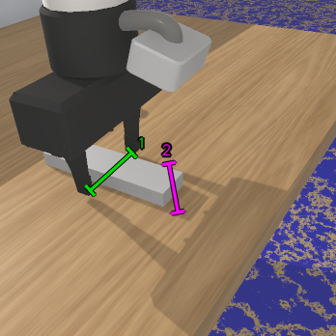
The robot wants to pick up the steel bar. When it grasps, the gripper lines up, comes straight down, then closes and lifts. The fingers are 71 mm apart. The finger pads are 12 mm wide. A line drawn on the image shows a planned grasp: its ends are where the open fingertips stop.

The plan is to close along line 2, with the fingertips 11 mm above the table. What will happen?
It slips out as the fingers close.
